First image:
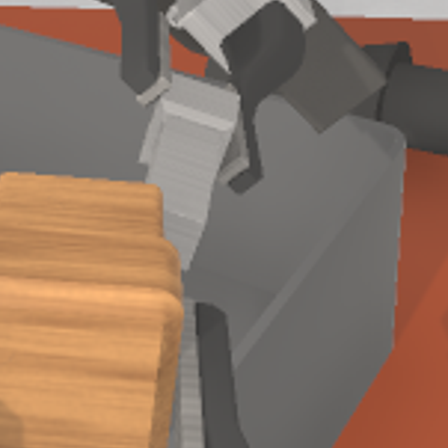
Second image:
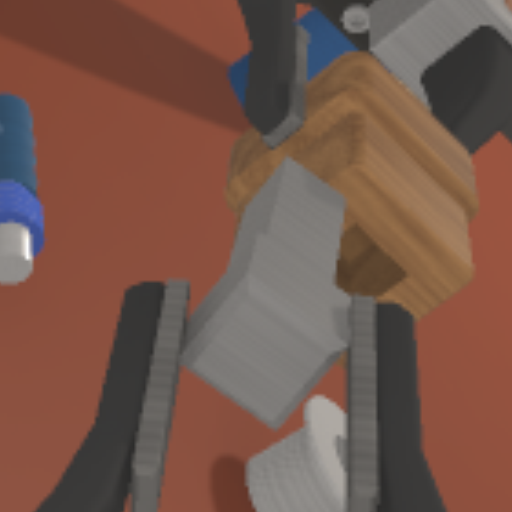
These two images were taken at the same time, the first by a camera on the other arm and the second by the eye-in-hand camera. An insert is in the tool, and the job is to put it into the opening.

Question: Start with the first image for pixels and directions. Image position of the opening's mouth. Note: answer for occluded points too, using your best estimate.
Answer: [75, 246]
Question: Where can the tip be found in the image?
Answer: [166, 237]
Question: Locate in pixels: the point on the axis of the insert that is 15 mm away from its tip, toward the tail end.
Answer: [181, 168]
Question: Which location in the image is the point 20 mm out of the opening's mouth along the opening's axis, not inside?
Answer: [82, 159]
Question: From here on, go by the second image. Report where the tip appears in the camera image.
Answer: [295, 202]
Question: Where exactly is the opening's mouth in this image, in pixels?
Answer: [352, 271]
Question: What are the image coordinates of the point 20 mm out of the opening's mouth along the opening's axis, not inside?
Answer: [353, 403]
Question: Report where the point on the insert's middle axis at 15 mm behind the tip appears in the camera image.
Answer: [279, 273]
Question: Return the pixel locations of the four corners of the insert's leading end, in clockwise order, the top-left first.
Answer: [287, 155], [346, 197], [303, 249], [245, 207]
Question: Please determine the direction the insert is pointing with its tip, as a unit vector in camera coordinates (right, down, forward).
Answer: [0.12, -0.26, 0.96]
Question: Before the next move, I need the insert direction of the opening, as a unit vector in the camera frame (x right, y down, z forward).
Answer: [0.05, -0.39, 0.92]
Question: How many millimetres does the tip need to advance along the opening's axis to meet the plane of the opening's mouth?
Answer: 0.8 mm
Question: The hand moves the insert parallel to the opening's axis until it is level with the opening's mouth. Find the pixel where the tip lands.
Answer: [295, 198]
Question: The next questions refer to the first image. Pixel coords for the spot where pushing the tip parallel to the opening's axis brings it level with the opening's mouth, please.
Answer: [166, 241]
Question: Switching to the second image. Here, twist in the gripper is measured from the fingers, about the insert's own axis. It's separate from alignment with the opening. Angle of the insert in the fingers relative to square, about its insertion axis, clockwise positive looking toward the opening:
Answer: +32°
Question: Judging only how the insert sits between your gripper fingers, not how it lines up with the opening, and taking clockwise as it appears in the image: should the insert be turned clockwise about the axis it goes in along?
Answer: No
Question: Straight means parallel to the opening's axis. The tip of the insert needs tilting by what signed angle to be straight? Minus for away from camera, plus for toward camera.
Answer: +8°
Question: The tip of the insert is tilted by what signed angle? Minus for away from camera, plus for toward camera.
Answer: -8°
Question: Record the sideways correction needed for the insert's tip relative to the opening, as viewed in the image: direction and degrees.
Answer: Left, 4°
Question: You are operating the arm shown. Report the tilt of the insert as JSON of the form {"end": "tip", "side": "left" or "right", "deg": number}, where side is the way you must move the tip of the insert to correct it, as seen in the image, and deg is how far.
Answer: {"end": "tip", "side": "left", "deg": 4}
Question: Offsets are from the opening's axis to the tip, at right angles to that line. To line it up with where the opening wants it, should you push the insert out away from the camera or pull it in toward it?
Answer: Push out
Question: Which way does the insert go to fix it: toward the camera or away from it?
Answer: Away from the camera, 8.3 mm.
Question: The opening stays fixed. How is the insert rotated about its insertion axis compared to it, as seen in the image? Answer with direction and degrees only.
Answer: counterclockwise 11 degrees
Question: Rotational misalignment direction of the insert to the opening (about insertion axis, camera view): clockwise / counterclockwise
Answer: counterclockwise
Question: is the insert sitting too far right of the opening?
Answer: no
